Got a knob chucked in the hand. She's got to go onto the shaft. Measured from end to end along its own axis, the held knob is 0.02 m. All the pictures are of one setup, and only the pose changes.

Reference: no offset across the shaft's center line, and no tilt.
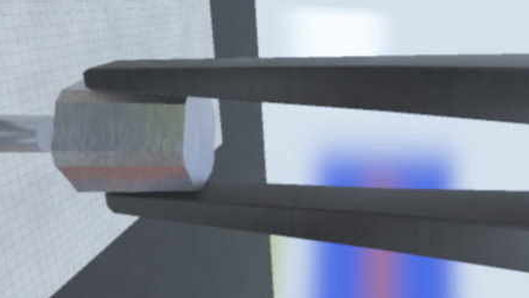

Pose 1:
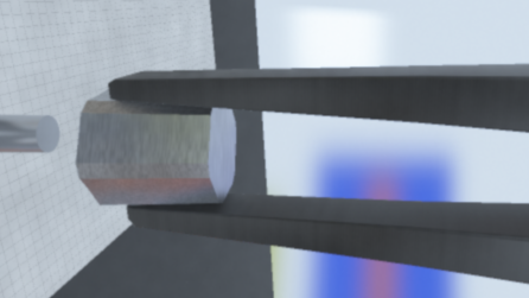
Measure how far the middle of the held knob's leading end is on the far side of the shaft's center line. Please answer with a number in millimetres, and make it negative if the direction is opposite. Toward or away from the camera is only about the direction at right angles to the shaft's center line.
-2
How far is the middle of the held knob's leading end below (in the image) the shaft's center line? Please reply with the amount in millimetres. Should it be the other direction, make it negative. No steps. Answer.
+2
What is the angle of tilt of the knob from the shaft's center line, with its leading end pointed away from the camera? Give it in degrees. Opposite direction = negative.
0

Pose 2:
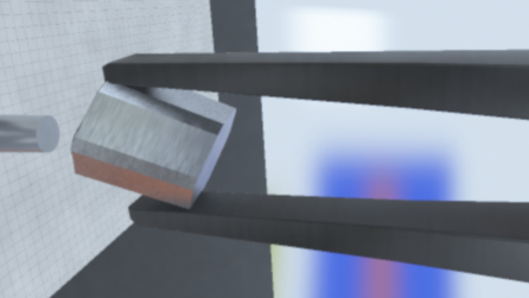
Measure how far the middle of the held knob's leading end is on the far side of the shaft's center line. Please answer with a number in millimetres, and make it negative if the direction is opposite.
0
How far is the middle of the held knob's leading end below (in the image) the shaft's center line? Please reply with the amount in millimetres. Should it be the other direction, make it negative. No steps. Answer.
-3
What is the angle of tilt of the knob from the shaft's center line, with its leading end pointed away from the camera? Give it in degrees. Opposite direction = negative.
-7

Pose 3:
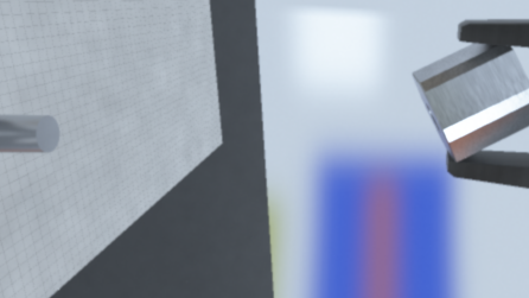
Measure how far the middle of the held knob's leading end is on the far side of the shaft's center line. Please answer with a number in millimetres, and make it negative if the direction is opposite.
-1
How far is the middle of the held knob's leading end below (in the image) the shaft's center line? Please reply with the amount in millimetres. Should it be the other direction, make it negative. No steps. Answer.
-4
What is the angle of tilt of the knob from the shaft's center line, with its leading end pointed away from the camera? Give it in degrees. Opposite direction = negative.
+9

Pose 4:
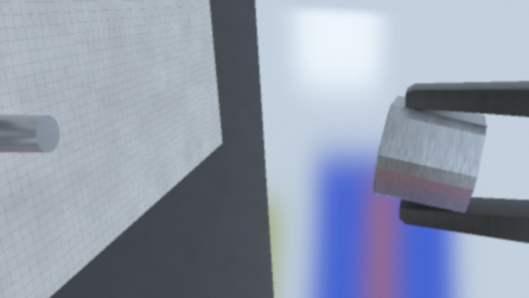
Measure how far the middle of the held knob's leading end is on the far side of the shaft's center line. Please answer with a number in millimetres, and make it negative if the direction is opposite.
0
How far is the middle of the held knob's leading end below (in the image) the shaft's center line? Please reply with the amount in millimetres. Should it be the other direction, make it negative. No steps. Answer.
+1
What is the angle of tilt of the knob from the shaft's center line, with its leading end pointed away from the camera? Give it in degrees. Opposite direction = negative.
+11

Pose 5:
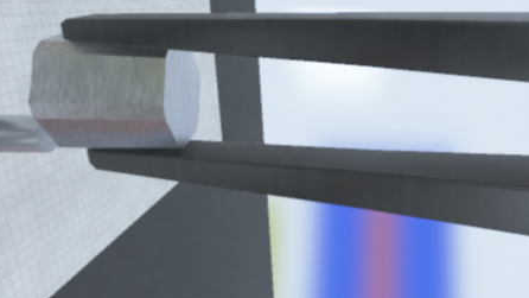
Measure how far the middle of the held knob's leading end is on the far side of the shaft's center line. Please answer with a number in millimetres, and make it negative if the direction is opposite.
0
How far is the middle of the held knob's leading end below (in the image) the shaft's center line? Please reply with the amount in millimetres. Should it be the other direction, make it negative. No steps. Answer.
-8
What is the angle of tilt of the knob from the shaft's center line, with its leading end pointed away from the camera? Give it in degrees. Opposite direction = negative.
0
